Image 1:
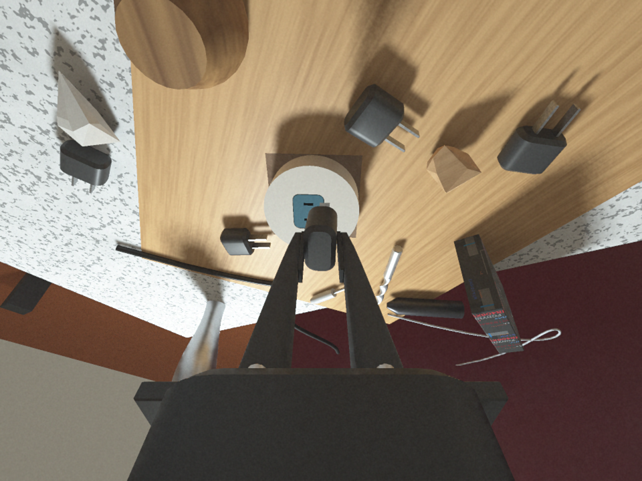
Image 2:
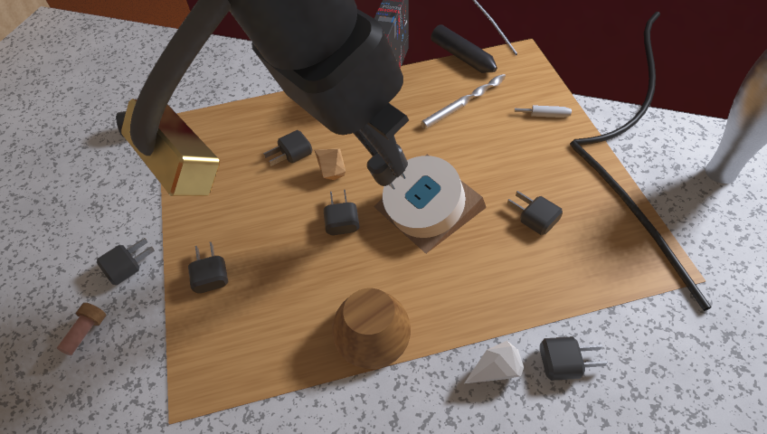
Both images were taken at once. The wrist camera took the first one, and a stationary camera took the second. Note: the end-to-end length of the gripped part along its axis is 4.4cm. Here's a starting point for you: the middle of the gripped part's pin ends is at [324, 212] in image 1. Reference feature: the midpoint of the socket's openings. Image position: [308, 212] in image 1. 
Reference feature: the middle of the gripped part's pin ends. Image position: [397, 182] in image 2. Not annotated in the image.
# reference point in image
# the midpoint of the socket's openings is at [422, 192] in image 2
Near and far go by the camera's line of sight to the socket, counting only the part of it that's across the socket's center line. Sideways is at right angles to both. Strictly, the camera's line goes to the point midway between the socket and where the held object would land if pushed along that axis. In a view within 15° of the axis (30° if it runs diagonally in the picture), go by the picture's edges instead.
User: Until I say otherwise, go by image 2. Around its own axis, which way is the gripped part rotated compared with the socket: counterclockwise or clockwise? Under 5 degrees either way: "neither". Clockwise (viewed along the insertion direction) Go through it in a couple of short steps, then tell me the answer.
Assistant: Across its tip, its midline runs from [391, 187] to [403, 176]
Matched to the socket, that would run from [391, 187] to [403, 176]
So it's rolled about 0°
So: neither
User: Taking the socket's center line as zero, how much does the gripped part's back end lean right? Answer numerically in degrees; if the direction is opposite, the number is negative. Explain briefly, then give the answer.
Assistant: Tip at [397, 182]
10 mm back along its center line: [394, 176]
If it were straight, that would be at [394, 176]
The difference has a component of 0.0 px left
At about 1.21 px/mm, that's 0.0 / 1.21 = 0.0 mm
Its back end leans asin(0.0 / 10) = 0° that way
So: 0
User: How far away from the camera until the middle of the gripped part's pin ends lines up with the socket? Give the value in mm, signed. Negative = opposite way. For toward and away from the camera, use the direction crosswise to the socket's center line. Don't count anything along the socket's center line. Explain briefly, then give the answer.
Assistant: Image 2: tip at [397, 182], socket at [422, 192]
Image 1: tip at [324, 212], socket at [308, 212]
Let g be the gap along the axis, d the offset away from image 2's camera, and s the offset to the right in image 2
s ≈ -14.9 mm
In image 2 it looks 16.8 mm out along the axis: 0.49 g + 0.87 d + 0.03 s = 16.8
In image 1 it looks 10.3 mm across the axis (right is positive): 0.99 d - 0.12 s = 10.3
Solving: g = 19.9 mm, d = 8.6 mm
So: -8.6
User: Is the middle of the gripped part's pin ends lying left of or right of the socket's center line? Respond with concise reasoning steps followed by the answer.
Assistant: Tip at [397, 182], socket at [422, 192]
Gap along the axis ≈ 20.0 mm
Pushed straight in, it lands at [403, 192]
Its miss has a component of 17.2 px left
Scale that way ≈ 1.16 px/mm
Offset = 17.2 / 1.16 = 14.8 mm
So: Left
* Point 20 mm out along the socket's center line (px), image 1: [305, 226]
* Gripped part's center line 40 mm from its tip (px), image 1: [320, 247]
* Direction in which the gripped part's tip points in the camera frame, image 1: [0.07, -0.56, 0.83]
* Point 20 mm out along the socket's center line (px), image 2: [417, 181]
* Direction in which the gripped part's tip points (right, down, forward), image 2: [0.29, 0.39, 0.87]
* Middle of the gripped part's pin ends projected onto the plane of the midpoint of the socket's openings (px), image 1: [326, 198]
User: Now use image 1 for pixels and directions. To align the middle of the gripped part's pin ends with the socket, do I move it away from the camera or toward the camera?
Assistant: Away
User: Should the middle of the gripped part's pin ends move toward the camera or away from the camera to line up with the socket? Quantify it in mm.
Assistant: Away, 13.2 mm
